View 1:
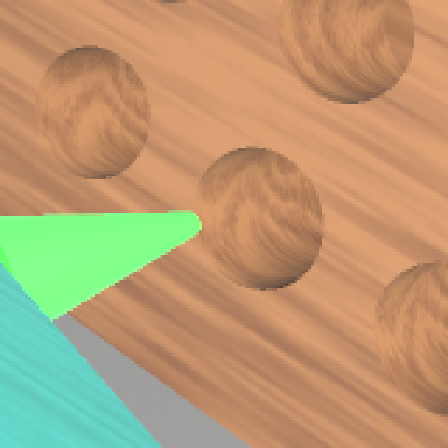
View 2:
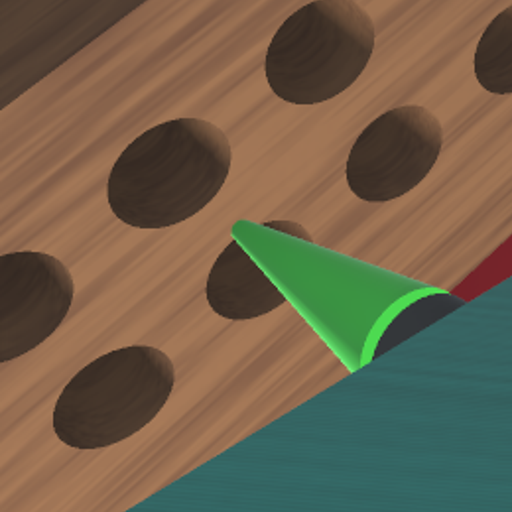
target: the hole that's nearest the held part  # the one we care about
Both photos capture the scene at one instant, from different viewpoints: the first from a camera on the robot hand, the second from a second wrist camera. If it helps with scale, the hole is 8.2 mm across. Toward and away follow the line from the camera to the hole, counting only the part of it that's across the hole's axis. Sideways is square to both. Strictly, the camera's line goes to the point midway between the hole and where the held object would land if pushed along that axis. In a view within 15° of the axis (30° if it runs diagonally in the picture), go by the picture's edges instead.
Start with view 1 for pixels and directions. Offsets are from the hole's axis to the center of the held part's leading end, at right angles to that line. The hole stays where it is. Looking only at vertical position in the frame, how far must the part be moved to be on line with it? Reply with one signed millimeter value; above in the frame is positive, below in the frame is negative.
-0.8 mm
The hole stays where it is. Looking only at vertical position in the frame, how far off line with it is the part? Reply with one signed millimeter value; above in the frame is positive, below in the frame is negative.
+0.8 mm
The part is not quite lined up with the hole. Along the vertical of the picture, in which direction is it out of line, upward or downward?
Upward
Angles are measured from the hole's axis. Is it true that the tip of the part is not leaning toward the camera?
No
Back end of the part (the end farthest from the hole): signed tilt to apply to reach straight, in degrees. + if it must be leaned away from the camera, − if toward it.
-10°
